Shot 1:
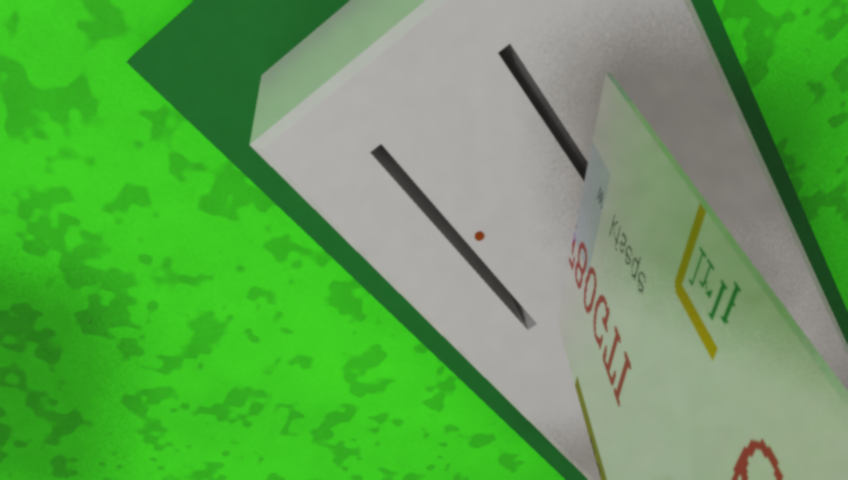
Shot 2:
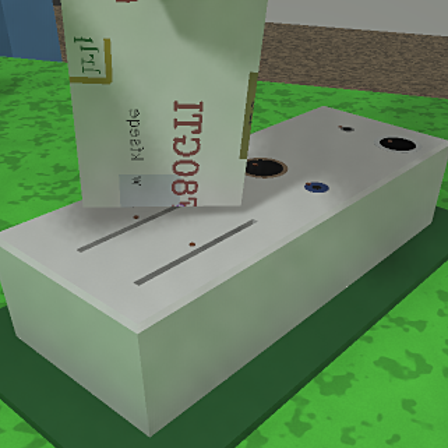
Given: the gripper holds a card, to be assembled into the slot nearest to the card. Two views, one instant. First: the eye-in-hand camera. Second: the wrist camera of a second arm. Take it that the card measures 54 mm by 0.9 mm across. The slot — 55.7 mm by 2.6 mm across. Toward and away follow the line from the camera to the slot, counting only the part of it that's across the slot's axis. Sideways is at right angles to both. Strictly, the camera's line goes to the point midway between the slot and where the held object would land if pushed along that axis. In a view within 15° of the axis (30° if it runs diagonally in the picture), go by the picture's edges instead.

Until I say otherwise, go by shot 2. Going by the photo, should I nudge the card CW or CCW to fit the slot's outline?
Nudge it 38° CCW.

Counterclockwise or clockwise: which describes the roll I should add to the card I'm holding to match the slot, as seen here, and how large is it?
Counterclockwise, 38°.

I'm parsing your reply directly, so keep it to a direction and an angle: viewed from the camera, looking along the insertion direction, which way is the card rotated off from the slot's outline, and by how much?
clockwise 38°

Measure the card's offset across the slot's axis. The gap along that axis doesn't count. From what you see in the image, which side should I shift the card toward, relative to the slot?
The left

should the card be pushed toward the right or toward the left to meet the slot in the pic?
toward the left

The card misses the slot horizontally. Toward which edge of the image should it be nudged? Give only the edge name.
left

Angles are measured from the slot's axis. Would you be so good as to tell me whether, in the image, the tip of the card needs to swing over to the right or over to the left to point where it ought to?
It needs to swing 4° over to the right.

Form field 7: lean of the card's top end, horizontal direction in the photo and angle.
Right, 4°

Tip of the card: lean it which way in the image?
Right

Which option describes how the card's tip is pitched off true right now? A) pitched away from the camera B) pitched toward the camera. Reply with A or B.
A

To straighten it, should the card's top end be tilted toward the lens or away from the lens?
Away from the lens, 9 degrees.

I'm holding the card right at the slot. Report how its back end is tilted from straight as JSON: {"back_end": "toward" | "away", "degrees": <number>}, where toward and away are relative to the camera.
{"back_end": "toward", "degrees": 9}
